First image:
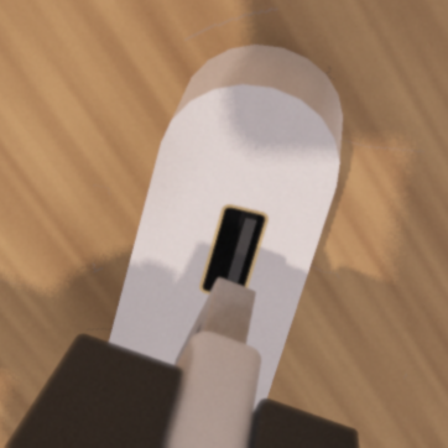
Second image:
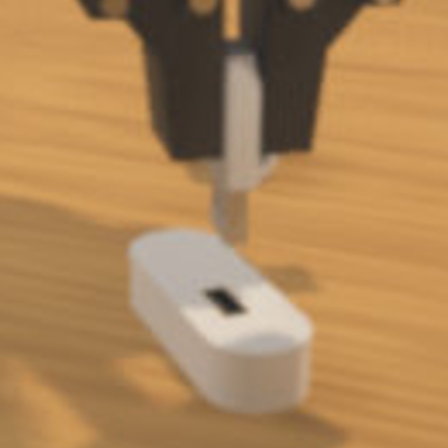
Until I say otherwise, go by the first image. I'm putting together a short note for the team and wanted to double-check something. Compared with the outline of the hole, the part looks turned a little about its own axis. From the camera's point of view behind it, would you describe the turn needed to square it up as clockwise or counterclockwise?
Counterclockwise
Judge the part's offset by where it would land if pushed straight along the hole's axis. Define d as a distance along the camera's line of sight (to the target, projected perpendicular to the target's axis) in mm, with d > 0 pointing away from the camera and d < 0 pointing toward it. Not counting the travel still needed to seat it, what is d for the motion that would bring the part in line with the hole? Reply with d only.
1.1
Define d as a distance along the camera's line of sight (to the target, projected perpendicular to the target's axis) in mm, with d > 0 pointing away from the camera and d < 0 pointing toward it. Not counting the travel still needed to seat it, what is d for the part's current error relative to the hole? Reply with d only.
-1.1
